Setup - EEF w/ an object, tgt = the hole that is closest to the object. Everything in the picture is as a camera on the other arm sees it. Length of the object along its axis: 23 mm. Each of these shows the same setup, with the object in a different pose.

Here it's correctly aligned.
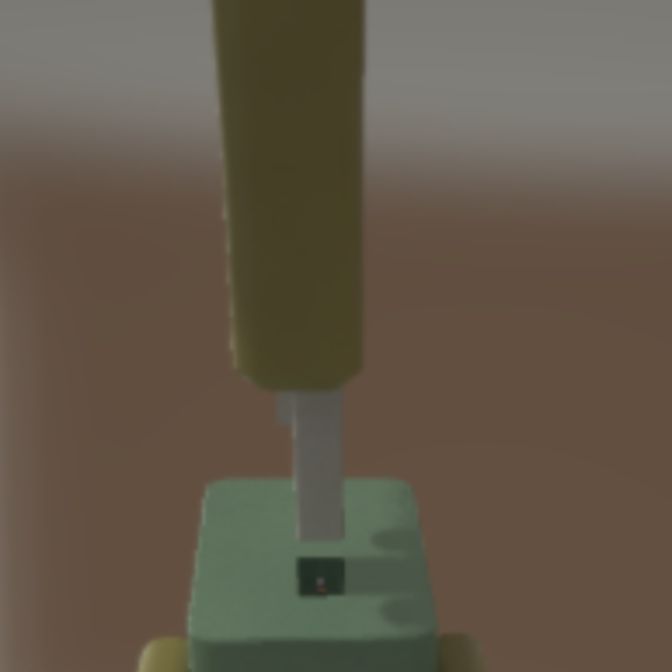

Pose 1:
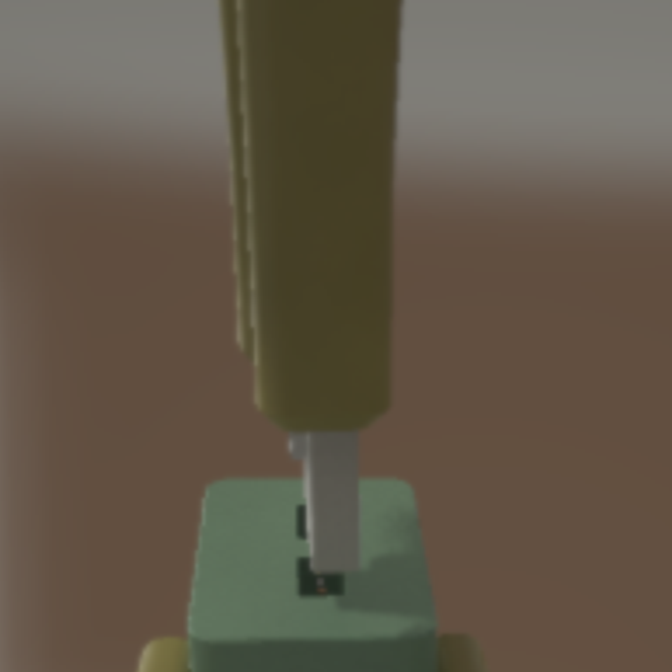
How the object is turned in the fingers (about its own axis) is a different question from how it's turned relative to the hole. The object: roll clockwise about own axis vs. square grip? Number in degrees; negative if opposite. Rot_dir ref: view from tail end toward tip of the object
3
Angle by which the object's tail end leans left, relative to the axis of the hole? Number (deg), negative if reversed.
1
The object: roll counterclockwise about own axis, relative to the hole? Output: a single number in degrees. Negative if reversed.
3
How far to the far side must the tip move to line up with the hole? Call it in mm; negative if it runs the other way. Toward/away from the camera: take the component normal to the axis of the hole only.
3.1
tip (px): (333, 549)
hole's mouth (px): (321, 576)
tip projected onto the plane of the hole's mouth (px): (333, 589)

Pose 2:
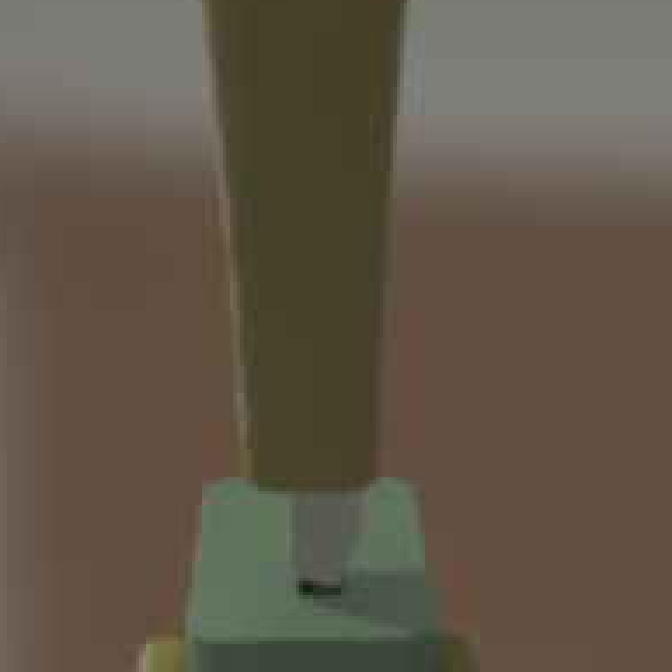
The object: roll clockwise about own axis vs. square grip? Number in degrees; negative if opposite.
18
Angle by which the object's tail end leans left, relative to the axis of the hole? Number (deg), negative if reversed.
-1
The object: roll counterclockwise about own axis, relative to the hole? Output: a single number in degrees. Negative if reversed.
-18
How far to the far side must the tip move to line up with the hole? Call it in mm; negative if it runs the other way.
2.8
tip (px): (328, 552)
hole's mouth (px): (321, 576)
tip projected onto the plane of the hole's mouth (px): (329, 588)

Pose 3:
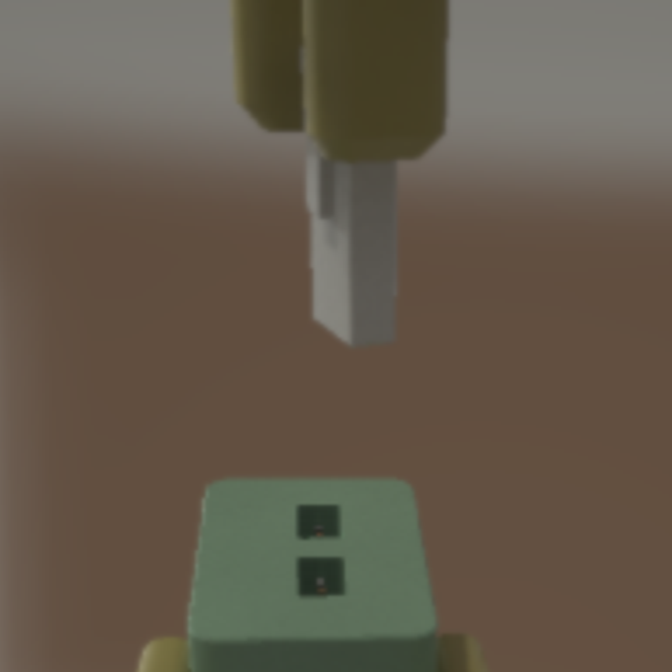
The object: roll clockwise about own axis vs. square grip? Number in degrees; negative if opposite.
0
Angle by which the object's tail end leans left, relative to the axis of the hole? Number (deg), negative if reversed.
0
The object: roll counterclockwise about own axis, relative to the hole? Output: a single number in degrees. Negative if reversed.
21
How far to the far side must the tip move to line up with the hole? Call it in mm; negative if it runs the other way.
0.0
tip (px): (354, 331)
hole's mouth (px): (321, 576)
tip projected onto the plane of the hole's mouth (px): (356, 575)

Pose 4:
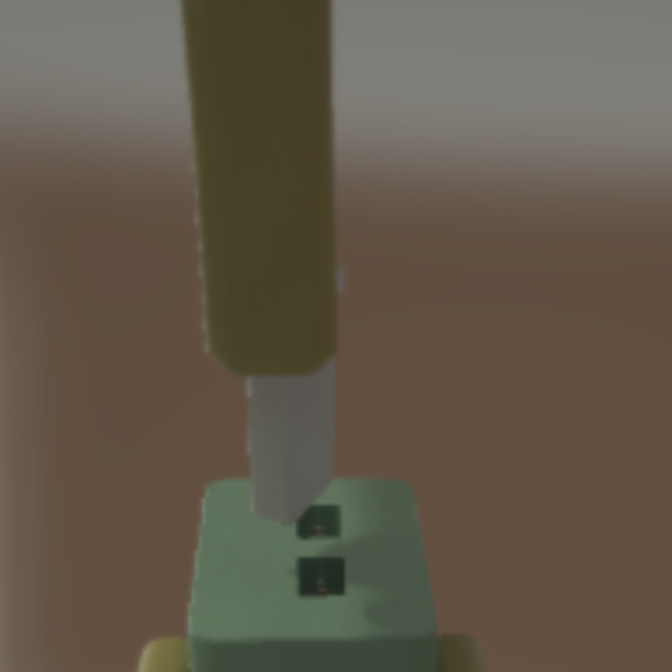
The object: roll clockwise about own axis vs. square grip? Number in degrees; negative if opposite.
29
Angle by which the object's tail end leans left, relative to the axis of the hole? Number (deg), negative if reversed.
-1
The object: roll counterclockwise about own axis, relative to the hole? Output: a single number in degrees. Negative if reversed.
-29
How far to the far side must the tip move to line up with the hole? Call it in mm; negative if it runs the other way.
-3.7
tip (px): (292, 498)
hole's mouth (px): (321, 576)
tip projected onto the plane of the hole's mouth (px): (294, 560)

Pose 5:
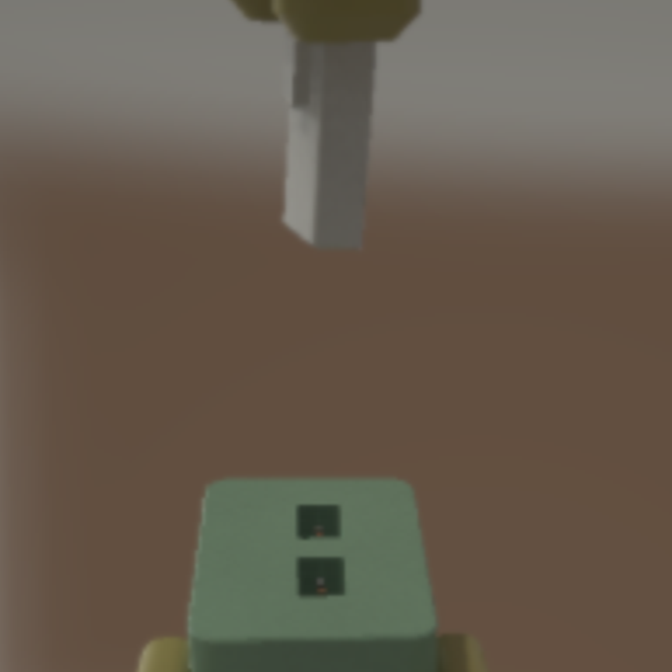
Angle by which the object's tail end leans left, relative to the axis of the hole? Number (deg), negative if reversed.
-5
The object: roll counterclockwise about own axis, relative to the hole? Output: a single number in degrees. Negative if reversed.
16
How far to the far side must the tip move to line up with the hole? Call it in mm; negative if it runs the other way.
1.1
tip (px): (322, 237)
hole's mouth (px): (321, 576)
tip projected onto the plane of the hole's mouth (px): (328, 580)

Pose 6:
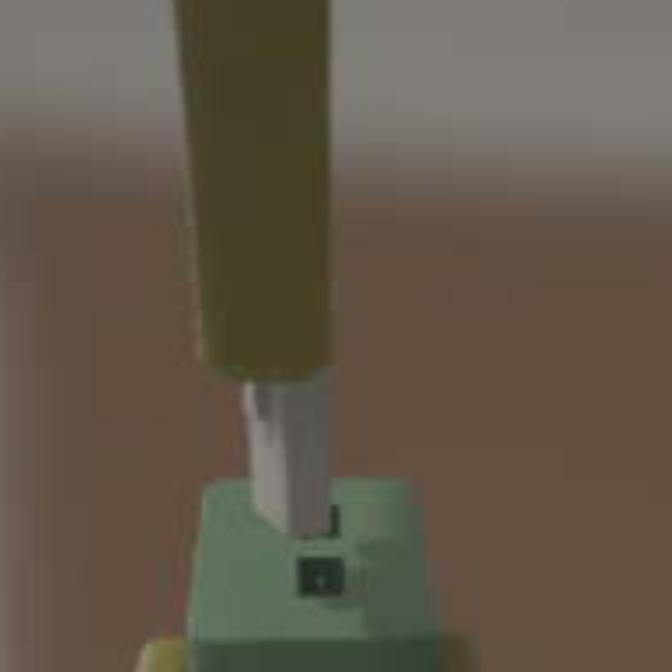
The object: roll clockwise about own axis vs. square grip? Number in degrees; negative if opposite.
-23
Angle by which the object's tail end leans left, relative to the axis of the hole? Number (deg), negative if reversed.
0
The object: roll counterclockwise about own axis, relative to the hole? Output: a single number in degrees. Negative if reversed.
23
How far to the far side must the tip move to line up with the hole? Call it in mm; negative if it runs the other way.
3.0
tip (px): (291, 520)
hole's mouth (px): (321, 576)
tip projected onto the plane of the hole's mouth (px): (294, 589)

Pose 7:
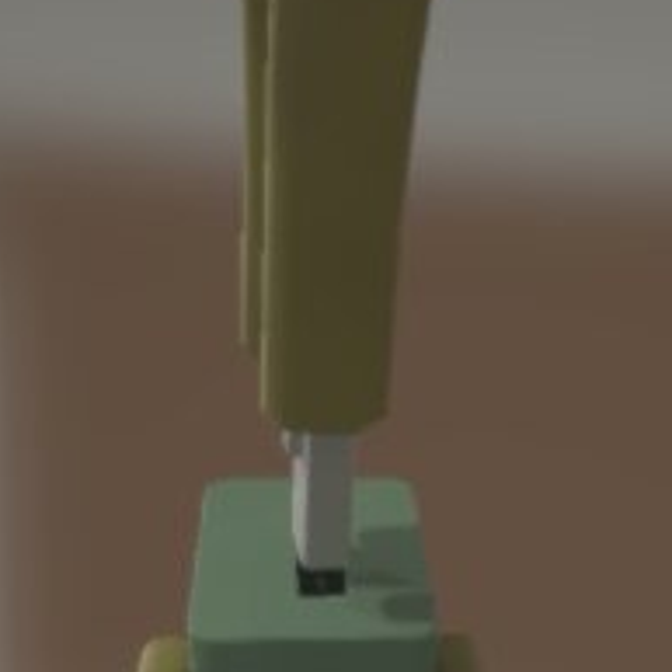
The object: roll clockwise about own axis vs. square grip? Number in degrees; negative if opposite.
0
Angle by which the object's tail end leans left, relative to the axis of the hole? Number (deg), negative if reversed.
-4
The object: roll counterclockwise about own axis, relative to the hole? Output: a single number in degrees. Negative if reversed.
7
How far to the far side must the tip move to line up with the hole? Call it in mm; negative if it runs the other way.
-2.3
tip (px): (319, 549)
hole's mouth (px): (321, 576)
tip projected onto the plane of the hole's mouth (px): (319, 566)
